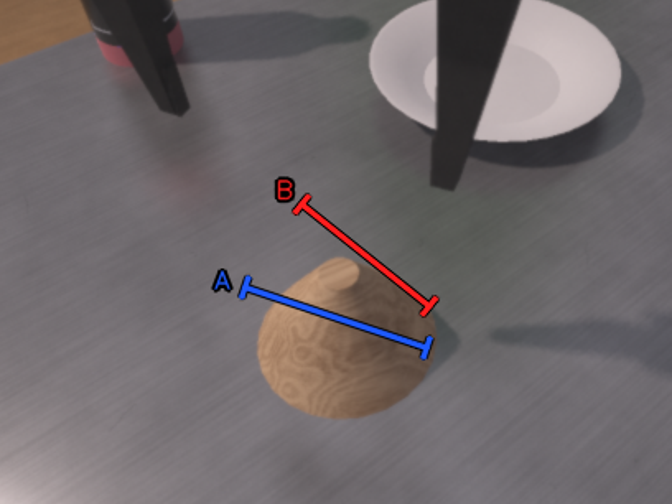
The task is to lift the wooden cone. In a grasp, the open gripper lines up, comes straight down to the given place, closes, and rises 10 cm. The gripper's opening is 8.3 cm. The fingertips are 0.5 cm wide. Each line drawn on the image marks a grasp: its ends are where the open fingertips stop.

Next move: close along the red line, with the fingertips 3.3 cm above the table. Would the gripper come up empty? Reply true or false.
true
